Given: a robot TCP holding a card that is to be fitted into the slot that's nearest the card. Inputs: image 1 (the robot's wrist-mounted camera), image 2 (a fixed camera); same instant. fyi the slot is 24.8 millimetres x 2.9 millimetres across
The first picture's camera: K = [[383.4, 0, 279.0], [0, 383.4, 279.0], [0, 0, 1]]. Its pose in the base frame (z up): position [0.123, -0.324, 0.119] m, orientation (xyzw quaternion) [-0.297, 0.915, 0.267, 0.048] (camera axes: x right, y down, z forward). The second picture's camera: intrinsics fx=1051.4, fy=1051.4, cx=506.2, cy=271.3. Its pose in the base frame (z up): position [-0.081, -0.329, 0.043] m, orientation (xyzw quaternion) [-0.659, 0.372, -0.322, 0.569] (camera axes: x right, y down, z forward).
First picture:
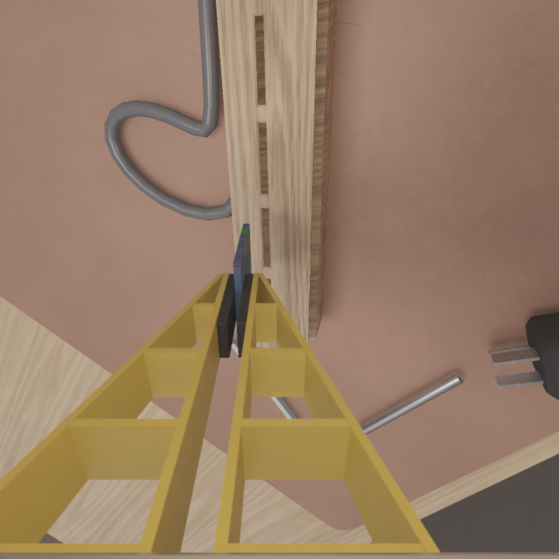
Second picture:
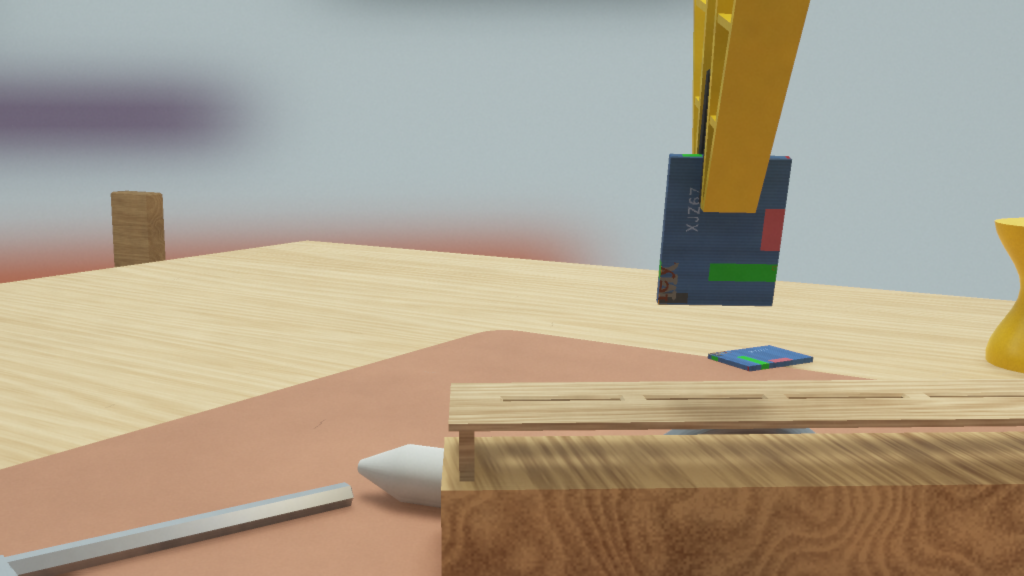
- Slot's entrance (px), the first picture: x=265, y=239
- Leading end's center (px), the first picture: x=247, y=256
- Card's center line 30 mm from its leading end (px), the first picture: x=239, y=300
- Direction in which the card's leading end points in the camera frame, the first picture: [0.00, -0.46, 0.89]
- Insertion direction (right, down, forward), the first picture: [0.25, -0.46, 0.85]
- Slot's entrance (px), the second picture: x=705, y=397
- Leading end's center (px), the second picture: x=714, y=303
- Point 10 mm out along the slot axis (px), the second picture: x=706, y=350
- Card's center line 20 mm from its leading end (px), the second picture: x=724, y=213
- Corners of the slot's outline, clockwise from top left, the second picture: x=645, y=395, x=761, y=394, x=765, y=398, x=647, y=399
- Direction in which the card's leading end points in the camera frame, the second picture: [-0.03, 0.92, 0.38]
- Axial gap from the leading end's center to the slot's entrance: 19.8 mm
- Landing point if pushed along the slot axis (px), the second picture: x=711, y=396
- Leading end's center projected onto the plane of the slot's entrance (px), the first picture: x=263, y=235
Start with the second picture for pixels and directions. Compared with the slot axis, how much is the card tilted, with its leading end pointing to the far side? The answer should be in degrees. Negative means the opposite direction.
14
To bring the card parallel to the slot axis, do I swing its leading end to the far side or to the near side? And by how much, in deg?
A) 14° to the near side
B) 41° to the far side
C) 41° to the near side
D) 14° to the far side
A
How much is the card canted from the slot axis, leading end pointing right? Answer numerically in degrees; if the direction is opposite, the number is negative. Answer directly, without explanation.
-4
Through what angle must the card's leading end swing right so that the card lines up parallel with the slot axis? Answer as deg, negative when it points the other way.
4
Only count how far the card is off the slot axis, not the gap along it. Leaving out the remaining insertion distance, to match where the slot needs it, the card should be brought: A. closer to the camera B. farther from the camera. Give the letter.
A
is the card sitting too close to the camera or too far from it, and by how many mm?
too far from the camera, 1.0 mm
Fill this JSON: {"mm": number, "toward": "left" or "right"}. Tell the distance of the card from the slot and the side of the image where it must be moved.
{"mm": 1.2, "toward": "left"}
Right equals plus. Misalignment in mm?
1.2 mm
